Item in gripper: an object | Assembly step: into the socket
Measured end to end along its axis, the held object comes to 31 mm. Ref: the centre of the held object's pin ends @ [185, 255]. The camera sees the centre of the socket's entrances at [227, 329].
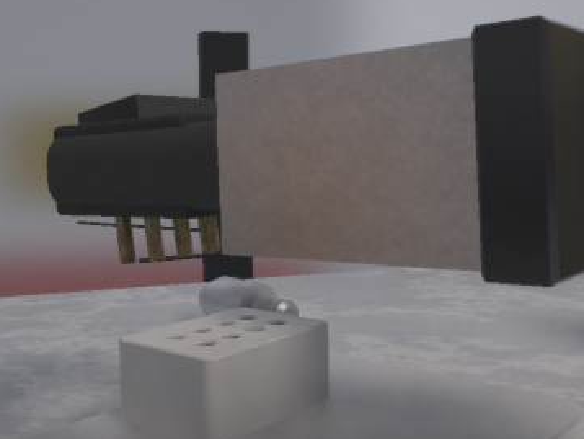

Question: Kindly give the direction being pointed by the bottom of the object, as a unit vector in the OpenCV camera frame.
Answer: [0.13, 0.99, -0.10]

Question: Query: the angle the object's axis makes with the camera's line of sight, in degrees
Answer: 89

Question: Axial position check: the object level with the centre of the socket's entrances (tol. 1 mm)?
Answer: No

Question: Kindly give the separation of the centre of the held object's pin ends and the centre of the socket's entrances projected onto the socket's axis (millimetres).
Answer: 17.1

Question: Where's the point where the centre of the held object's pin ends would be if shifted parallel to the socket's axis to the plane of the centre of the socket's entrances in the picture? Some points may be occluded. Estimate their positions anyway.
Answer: [186, 339]

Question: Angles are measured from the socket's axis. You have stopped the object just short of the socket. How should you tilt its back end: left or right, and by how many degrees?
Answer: Right, 7°

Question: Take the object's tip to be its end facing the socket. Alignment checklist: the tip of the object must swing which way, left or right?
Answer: left

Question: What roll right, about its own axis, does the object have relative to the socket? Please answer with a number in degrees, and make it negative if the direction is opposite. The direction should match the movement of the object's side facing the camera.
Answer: 0

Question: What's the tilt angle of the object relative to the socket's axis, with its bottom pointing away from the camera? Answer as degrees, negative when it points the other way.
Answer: -6

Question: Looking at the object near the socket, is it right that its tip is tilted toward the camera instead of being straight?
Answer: Yes

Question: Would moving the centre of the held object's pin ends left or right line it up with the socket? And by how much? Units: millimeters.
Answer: 8.4 mm right

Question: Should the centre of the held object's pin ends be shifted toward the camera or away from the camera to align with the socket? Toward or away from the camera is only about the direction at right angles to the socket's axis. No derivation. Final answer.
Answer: Away
